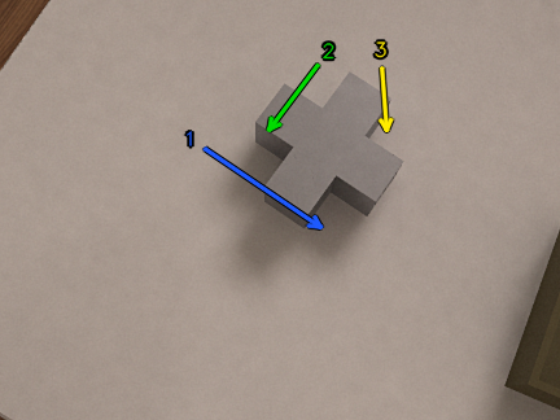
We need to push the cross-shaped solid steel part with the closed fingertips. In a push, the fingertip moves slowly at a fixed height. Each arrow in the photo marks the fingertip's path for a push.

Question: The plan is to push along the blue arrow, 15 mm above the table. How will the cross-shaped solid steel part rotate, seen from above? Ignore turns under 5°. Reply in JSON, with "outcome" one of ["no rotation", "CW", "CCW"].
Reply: {"outcome": "CCW"}
